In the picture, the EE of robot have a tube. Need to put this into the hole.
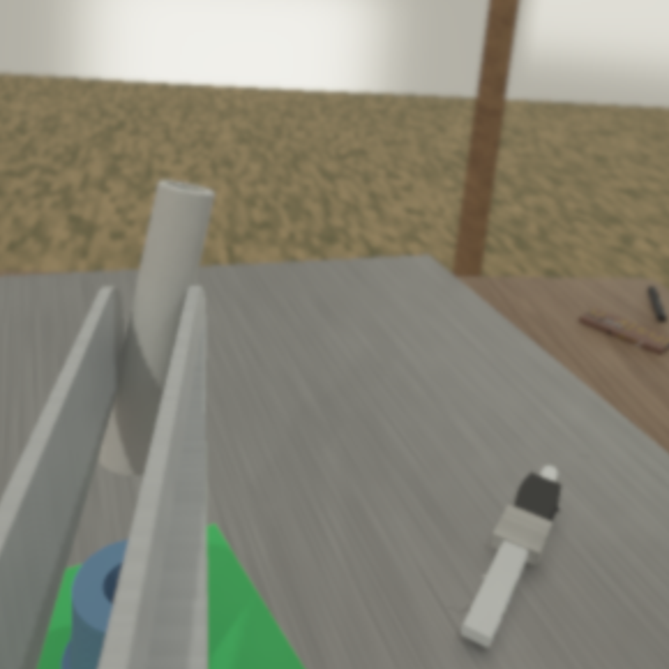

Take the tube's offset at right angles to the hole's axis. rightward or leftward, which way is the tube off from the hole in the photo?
leftward
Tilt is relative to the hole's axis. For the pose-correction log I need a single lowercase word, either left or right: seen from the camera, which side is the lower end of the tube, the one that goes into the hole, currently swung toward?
left
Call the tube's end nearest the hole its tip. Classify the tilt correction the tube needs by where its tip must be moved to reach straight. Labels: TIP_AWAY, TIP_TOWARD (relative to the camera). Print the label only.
TIP_AWAY
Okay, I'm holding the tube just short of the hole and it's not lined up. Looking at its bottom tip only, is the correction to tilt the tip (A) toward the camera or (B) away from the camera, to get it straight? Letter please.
B
